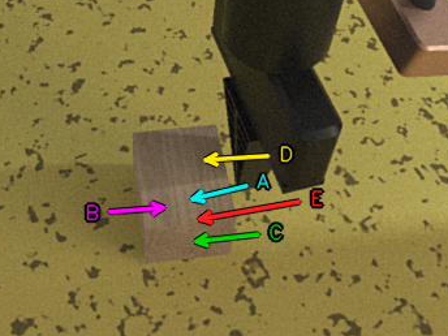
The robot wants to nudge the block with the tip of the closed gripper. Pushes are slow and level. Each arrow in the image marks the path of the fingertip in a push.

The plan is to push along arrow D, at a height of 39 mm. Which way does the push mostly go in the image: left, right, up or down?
left

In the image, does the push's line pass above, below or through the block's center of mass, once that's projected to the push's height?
Above it

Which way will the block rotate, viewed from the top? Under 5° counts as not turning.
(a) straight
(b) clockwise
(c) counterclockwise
c
